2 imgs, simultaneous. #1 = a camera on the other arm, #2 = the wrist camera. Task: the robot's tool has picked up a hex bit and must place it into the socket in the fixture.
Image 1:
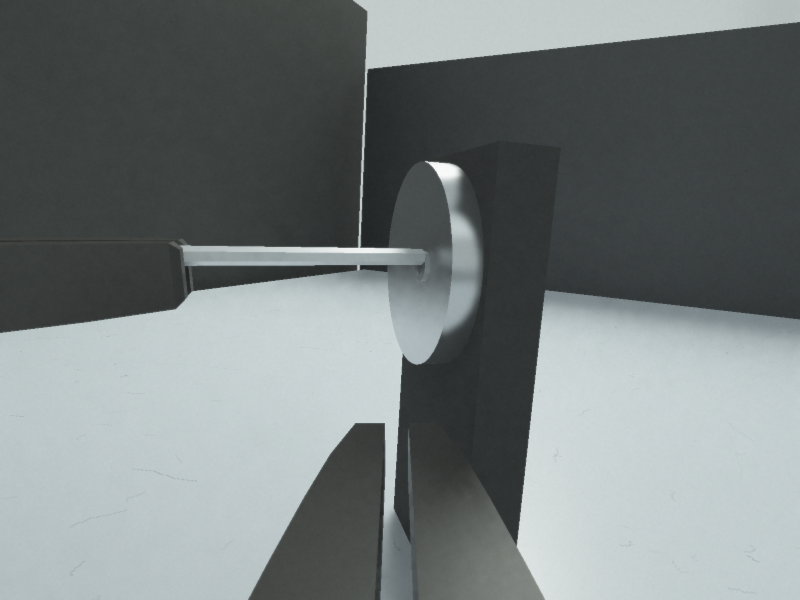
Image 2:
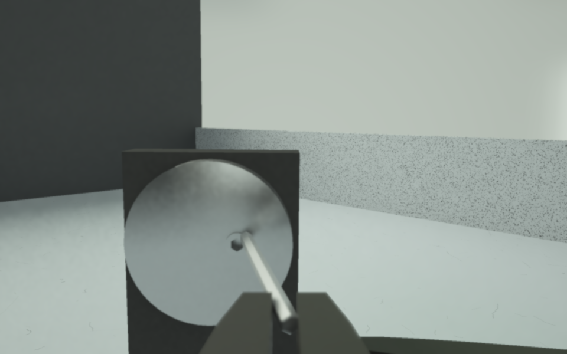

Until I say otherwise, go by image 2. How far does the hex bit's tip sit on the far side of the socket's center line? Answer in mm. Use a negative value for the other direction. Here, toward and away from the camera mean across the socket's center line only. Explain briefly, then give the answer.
Image 2: tip at x=245, y=237, socket at x=236, y=244
Image 1: tip at x=422, y=256, socket at x=419, y=266
Let g be the gap along the axis, d the offset away from image 2's camera, and s the offset to the right in image 2
s ≈ 2.0 mm
In image 2 it looks -3.3 mm out along the axis: 0.28 g + 0.96 d - 0.02 s = -3.3
In image 1 it looks -0.6 mm out along the axis: 0.95 g + 0.13 d - 0.3 s = -0.6
Solving: g = 0.5 mm, d = -3.5 mm
=> -3.5
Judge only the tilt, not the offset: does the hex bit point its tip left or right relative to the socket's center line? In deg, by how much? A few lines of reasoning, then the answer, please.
Tip at x=245, y=237
50 mm back along its center line: x=273, y=291
If it were straight, that would be at x=228, y=291
The difference has a component of 43.0 px right
At about 4.34 px/mm, that's 43.0 / 4.34 = 9.9 mm
Its tail end leans asin(9.9 / 50) = 11° that way, so its tip points left
=> Left, 11 deg
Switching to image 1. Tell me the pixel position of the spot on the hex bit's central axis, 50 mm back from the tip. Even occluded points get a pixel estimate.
x=220, y=255
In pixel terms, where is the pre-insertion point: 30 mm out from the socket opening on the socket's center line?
x=306, y=263
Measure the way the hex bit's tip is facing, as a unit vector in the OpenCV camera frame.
[0.88, -0.04, 0.47]
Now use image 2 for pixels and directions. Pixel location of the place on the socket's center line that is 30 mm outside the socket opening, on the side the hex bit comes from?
x=226, y=274
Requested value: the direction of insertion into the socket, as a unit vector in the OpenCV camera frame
[0.00, -0.12, 0.99]
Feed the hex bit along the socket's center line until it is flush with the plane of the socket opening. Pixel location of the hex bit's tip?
x=245, y=237
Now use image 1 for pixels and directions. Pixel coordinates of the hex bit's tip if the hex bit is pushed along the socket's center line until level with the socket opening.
x=424, y=256
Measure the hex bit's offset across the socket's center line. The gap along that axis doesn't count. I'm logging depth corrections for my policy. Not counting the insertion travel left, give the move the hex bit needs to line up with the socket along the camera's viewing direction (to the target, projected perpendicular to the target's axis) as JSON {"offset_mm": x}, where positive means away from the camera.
{"offset_mm": 3.2}
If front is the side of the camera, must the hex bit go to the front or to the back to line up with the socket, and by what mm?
To the back, 3.2 mm.
